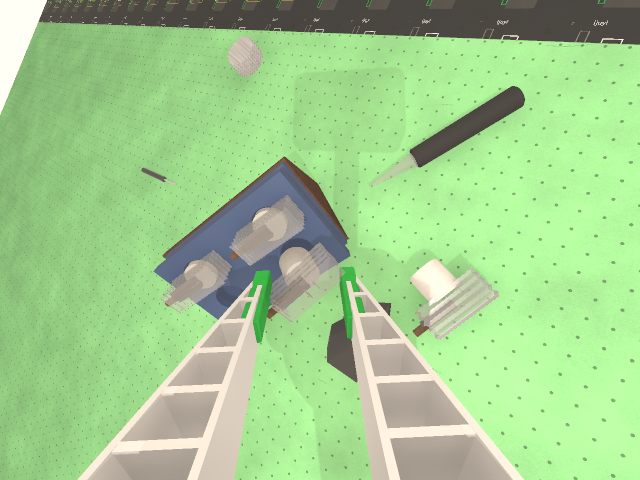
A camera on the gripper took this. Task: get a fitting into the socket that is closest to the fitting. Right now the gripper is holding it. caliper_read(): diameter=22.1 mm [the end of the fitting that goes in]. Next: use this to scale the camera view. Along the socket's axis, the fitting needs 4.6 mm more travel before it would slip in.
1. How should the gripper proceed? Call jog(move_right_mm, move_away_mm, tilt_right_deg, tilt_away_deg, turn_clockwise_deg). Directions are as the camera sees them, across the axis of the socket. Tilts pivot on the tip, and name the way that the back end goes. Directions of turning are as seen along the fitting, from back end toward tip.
jog(1.9, -2.9, -17, 6, 0)
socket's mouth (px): (298, 253)
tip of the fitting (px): (294, 260)
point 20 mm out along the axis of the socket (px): (296, 270)
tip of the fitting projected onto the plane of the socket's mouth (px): (295, 256)
